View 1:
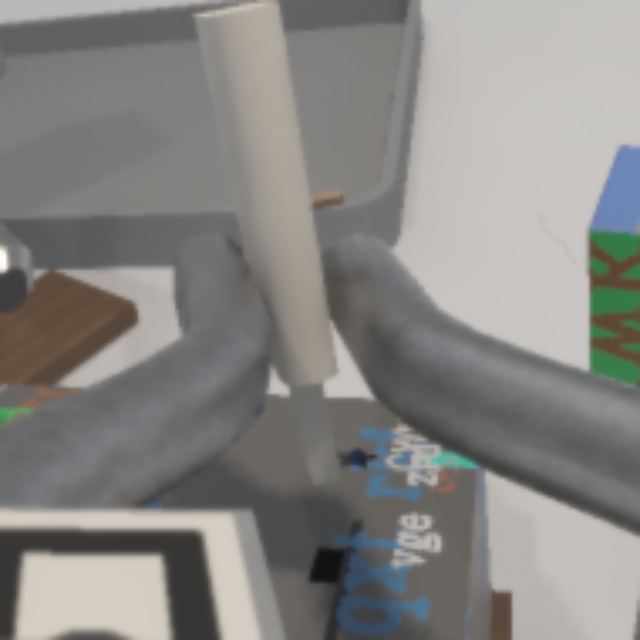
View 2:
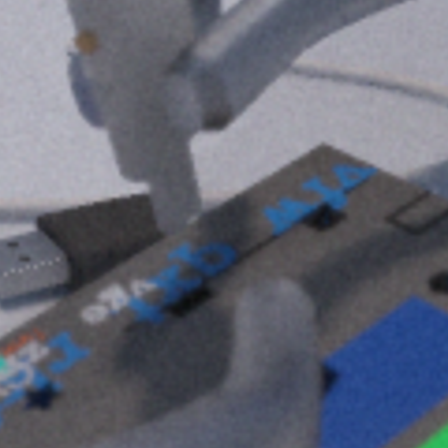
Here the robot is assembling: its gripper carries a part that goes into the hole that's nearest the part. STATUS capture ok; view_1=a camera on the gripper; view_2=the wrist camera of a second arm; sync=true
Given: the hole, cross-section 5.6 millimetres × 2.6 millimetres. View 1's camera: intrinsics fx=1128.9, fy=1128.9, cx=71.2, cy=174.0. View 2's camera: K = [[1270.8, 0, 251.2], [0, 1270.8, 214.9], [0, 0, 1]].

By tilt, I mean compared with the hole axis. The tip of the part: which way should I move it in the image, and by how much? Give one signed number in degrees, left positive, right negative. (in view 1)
5°
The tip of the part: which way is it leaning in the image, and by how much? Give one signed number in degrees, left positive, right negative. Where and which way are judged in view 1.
-5°
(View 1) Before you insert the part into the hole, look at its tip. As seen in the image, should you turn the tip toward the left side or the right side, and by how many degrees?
The left side, 5 degrees
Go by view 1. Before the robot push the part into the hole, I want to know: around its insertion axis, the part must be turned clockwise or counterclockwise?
Clockwise
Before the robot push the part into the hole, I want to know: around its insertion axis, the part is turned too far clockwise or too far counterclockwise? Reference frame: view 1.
Too far counterclockwise
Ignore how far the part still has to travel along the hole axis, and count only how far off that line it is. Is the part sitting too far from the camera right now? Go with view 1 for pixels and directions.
No
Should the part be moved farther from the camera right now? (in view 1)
Yes
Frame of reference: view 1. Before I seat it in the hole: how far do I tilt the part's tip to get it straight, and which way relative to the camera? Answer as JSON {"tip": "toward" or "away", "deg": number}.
{"tip": "away", "deg": 5}
